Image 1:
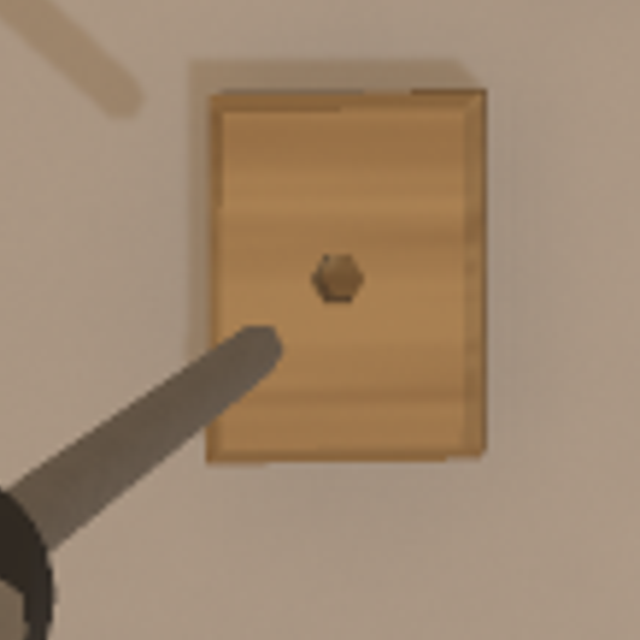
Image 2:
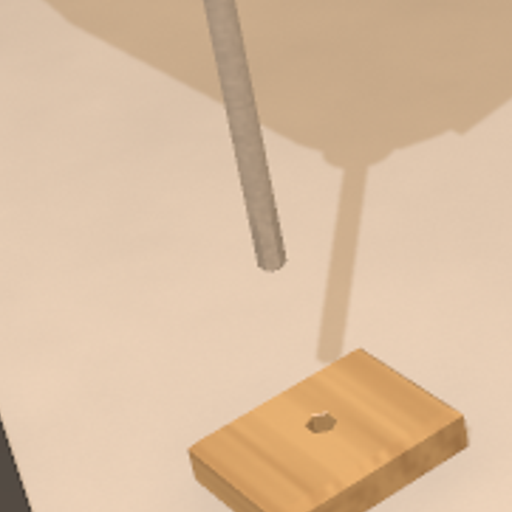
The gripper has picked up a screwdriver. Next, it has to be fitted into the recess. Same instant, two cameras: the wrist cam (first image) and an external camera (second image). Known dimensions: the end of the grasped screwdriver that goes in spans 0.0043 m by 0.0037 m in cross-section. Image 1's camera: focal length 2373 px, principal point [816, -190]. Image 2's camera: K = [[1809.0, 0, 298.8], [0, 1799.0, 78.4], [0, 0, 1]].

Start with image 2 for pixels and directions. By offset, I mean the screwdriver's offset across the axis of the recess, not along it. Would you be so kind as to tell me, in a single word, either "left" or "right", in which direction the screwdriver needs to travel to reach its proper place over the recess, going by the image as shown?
right
